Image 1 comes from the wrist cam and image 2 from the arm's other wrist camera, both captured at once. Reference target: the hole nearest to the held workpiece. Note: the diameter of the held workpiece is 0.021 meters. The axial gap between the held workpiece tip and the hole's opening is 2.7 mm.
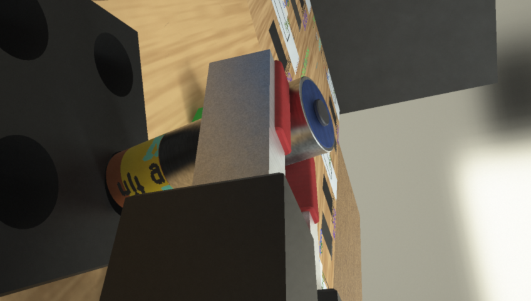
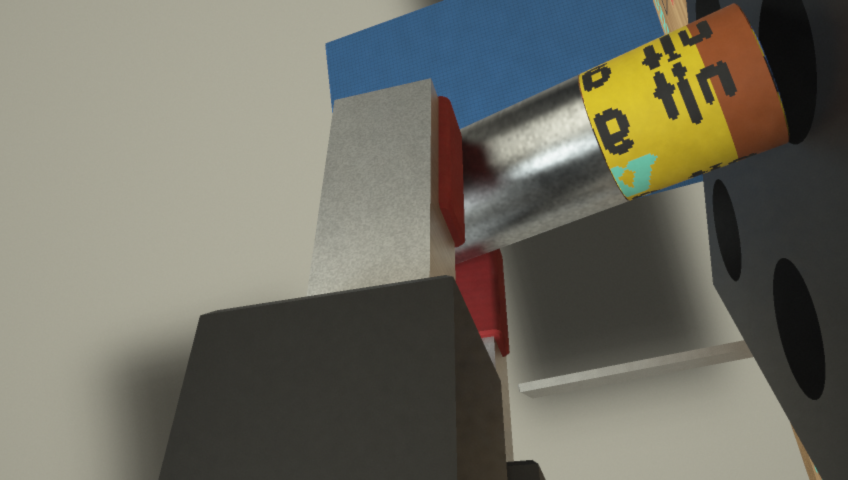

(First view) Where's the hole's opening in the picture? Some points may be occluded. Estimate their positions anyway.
(125, 184)
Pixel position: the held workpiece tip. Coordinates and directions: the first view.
(131, 181)
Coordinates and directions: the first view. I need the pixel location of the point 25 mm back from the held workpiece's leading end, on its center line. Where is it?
(187, 160)
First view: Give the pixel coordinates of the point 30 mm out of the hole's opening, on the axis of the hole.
(207, 170)
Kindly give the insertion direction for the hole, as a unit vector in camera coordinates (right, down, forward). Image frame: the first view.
[-0.96, 0.16, 0.23]
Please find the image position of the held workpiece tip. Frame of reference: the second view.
(762, 72)
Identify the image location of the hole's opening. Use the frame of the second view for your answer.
(784, 63)
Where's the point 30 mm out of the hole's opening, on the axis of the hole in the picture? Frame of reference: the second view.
(566, 108)
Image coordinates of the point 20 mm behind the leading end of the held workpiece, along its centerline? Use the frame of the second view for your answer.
(624, 129)
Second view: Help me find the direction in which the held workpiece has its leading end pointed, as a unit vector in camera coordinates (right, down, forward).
[0.85, -0.33, -0.41]
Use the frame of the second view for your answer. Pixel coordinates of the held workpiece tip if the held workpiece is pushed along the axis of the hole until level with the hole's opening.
(783, 68)
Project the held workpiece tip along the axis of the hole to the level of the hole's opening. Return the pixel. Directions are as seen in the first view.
(124, 182)
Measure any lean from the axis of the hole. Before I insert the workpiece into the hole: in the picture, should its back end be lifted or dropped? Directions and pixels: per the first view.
Dropped
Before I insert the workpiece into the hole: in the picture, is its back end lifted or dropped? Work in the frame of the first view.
Lifted
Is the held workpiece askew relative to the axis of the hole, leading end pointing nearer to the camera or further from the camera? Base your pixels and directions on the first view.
Further
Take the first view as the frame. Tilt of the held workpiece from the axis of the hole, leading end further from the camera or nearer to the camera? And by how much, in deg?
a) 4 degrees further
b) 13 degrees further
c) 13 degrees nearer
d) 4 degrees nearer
b
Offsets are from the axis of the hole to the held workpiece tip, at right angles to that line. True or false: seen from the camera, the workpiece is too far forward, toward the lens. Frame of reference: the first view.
True
